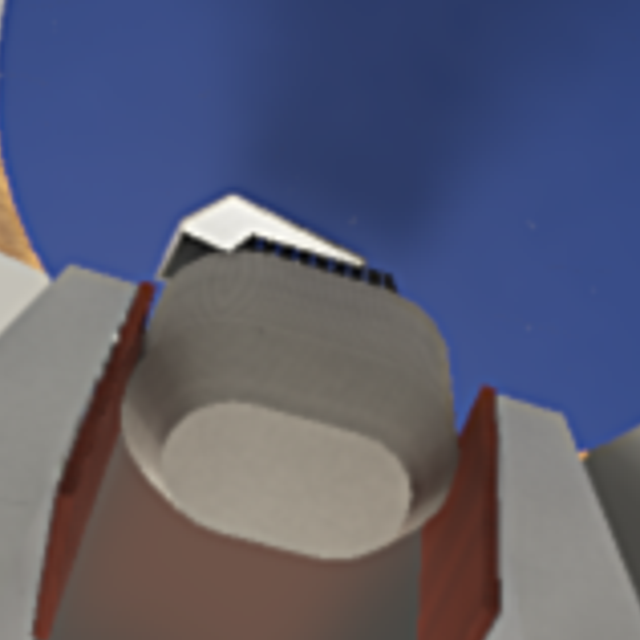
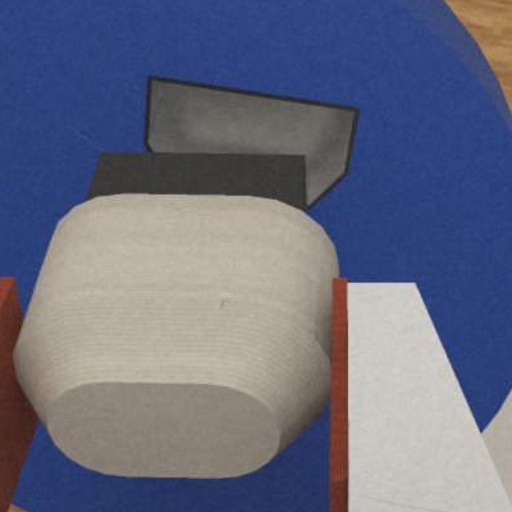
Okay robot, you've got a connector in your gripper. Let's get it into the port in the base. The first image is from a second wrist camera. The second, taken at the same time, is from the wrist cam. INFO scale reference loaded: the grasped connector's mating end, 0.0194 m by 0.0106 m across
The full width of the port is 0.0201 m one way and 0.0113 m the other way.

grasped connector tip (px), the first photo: (306, 302)
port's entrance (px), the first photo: (273, 274)
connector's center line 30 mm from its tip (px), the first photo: (286, 476)
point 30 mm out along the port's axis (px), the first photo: (223, 467)
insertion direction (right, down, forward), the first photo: [-0.01, -0.61, 0.79]
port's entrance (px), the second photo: (248, 147)
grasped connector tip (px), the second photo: (208, 197)
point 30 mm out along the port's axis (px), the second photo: (223, 313)
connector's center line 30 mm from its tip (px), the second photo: (165, 422)
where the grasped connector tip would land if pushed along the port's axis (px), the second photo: (214, 166)
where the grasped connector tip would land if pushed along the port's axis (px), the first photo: (313, 267)
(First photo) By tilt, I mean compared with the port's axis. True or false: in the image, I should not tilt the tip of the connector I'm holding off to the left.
True
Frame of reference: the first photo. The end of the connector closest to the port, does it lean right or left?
It leans left.
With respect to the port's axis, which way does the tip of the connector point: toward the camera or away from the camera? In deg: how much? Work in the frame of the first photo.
away, 8 degrees
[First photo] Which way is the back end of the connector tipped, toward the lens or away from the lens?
Toward the lens
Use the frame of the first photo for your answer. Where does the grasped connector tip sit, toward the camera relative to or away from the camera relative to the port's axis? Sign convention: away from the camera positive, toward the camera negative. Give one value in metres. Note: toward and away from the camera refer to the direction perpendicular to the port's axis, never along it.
-0.0019
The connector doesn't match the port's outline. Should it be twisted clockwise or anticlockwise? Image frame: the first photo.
clockwise
